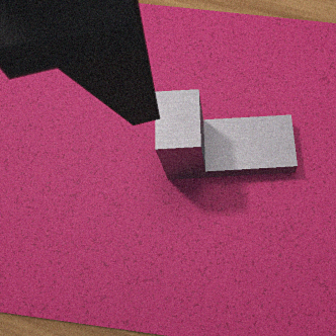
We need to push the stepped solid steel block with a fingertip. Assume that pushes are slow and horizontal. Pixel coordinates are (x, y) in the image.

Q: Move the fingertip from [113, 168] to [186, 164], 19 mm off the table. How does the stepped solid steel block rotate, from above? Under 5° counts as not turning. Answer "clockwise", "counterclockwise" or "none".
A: counterclockwise
